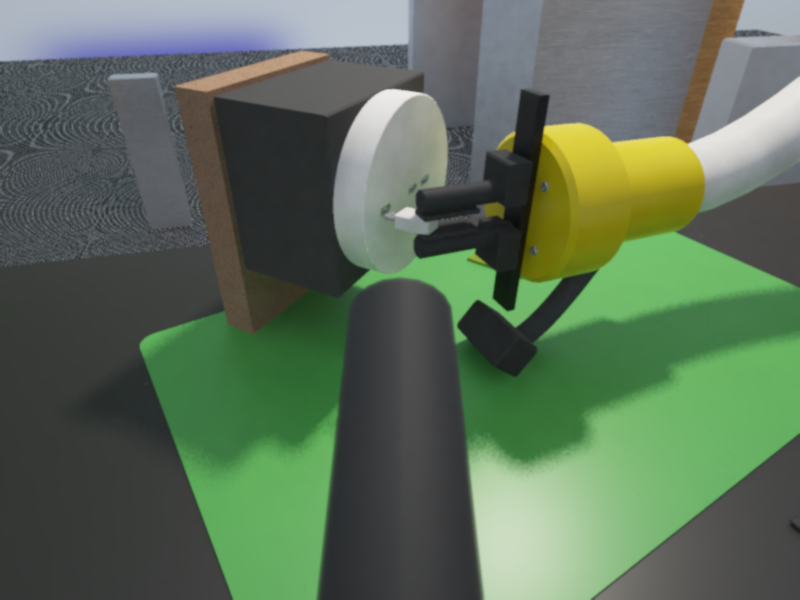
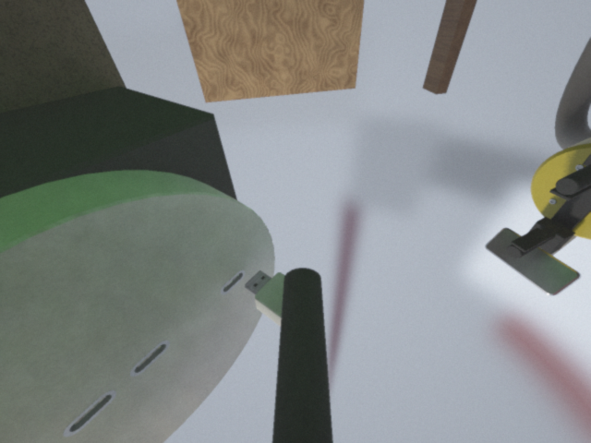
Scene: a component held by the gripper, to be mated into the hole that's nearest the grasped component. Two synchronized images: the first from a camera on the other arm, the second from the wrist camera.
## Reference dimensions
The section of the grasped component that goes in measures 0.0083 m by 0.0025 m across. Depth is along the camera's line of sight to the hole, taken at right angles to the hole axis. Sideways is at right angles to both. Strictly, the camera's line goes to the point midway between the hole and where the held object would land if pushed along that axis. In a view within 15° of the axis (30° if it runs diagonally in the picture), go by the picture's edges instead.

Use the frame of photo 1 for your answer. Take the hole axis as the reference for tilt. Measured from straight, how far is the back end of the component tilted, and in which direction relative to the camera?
2°, toward the camera
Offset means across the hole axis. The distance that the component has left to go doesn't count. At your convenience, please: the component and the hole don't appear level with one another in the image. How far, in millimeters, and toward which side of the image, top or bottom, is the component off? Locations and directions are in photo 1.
Toward the bottom, 2.3 mm
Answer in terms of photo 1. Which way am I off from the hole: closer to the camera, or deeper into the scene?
Closer to the camera.
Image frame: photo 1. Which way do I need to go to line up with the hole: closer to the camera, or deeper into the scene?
Deeper into the scene.
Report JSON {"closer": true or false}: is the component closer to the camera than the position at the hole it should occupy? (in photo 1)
{"closer": true}
